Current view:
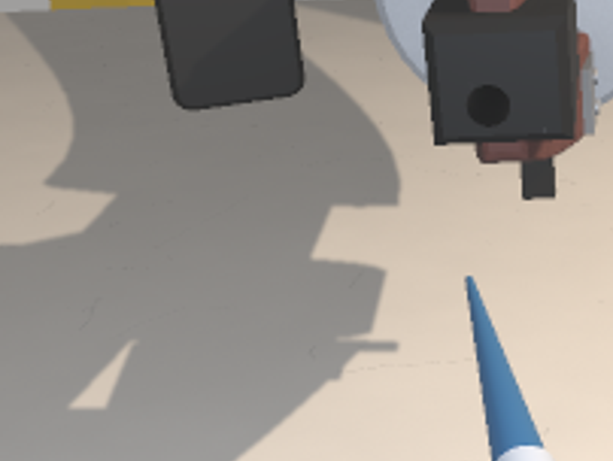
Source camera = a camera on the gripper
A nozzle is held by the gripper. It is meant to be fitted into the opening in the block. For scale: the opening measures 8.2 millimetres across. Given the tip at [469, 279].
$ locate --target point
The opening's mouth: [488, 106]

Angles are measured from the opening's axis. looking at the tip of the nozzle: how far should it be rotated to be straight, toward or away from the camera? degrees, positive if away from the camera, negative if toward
-7°
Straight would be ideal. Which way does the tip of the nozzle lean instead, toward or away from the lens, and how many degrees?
Away from the lens, 7°
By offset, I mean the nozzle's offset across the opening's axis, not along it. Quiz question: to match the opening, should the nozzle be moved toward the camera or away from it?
Toward it
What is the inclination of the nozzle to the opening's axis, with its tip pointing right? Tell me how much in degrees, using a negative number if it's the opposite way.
-11
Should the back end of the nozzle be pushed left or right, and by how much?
Left, 11°
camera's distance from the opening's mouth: 22.0 cm
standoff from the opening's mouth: 64.3 mm
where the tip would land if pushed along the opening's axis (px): [506, 122]
